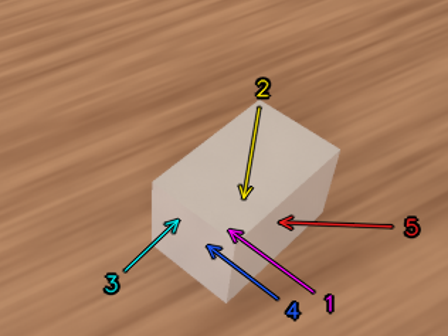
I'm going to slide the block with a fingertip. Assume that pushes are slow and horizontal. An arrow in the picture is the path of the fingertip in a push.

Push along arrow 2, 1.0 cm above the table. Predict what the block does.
It slides along with almost no turn.
